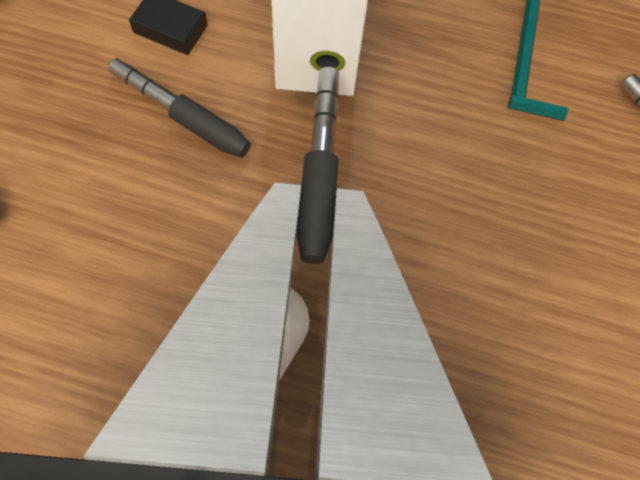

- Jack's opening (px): (327, 62)
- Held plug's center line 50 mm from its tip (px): (315, 224)
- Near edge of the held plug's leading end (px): (329, 66)
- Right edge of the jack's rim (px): (339, 63)
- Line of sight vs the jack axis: 54°
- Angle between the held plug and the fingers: 19°
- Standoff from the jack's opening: 3.3 mm
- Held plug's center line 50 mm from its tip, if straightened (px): (314, 227)
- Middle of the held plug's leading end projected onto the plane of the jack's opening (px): (330, 62)
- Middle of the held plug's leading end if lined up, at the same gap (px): (326, 71)
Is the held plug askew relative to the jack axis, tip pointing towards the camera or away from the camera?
Away
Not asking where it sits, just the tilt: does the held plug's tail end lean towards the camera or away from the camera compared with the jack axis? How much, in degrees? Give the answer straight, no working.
Towards, 2°
